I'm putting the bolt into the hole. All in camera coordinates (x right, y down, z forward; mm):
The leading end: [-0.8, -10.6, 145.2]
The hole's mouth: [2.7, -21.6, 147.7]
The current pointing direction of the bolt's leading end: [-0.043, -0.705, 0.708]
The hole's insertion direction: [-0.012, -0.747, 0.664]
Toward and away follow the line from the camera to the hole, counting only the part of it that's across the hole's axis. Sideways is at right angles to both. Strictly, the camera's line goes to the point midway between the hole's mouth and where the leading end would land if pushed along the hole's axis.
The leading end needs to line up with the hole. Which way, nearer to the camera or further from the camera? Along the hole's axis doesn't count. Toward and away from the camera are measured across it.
Nearer

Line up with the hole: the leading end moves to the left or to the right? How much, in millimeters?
3.7 mm right

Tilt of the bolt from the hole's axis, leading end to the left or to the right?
Left

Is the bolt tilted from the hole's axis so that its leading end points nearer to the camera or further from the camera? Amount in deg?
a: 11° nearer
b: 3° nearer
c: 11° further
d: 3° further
d
